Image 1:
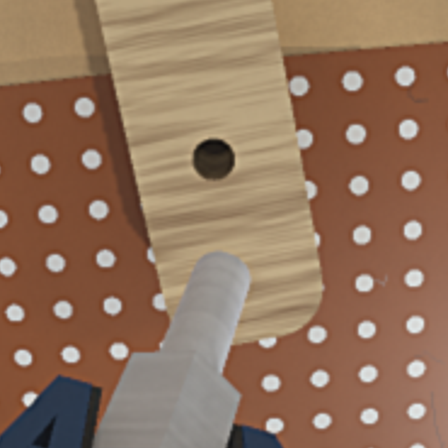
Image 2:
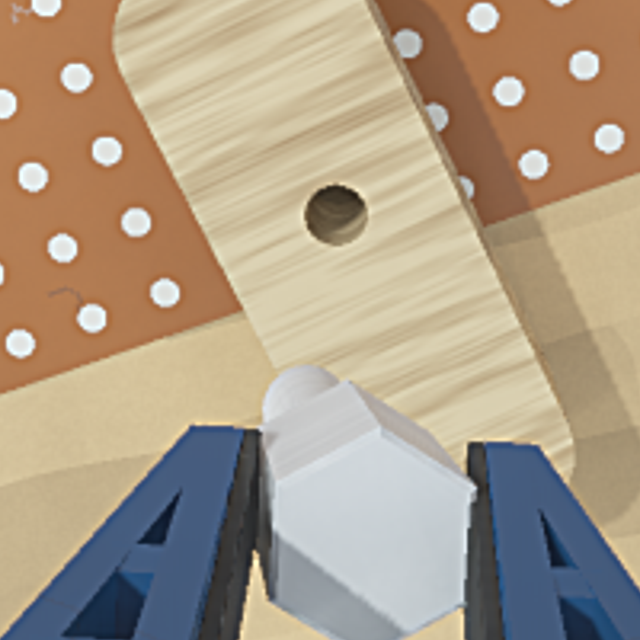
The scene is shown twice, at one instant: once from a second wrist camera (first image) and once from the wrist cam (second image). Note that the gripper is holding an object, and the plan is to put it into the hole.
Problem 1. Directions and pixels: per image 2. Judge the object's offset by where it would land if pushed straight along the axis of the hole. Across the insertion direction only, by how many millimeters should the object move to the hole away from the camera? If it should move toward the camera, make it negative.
-0.9 mm
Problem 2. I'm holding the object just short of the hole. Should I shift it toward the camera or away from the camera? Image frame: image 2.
I should shift it toward the camera.
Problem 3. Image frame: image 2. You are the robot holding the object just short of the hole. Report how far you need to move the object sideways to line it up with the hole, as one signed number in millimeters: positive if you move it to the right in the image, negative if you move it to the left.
+1.8 mm
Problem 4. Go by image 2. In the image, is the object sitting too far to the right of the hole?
No
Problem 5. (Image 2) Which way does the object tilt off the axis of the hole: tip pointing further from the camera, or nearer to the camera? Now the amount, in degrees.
13 deg further
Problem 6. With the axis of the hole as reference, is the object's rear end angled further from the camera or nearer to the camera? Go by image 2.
Nearer
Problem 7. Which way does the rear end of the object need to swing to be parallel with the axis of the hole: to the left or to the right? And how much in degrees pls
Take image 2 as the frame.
7 deg left
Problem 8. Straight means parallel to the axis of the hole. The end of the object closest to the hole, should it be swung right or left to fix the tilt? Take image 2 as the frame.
It should be swung right.
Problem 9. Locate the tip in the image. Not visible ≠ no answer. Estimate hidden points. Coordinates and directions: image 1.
(222, 274)
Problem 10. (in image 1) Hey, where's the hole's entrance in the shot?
(213, 159)
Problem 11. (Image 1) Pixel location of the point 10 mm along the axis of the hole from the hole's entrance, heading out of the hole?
(212, 173)
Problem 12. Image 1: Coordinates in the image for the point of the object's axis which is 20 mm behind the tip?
(191, 359)
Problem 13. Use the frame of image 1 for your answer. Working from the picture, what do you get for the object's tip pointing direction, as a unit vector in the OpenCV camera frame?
[0.23, -0.44, 0.87]
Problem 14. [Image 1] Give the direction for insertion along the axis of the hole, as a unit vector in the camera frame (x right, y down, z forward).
[0.05, -0.29, 0.96]
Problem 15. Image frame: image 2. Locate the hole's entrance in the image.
(336, 215)
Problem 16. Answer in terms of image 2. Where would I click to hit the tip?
(305, 406)
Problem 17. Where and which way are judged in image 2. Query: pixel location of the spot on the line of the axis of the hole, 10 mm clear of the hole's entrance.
(334, 237)
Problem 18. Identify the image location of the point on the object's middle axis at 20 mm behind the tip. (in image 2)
(329, 456)
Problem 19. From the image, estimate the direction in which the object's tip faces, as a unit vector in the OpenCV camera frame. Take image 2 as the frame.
[-0.16, 0.00, 0.99]
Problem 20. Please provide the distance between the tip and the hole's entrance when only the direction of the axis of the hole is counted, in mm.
60.7
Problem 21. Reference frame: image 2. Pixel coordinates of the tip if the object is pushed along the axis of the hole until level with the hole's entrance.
(322, 221)
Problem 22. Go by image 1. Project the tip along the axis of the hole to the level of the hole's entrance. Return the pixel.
(223, 158)
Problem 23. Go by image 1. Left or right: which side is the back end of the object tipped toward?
Left
